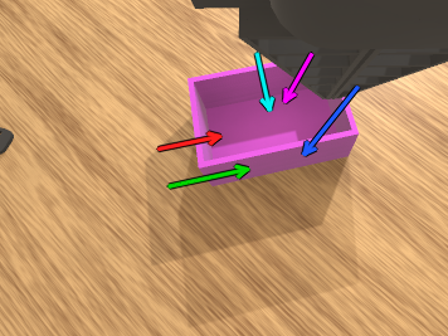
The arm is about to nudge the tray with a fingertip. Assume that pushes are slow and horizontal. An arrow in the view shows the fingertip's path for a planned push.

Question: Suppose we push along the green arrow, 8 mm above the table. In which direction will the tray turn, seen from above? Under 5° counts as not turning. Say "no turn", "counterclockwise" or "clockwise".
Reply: counterclockwise

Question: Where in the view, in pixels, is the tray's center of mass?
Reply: (271, 121)

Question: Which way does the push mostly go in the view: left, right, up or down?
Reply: right

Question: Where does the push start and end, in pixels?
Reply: From (169, 186) to (247, 169)
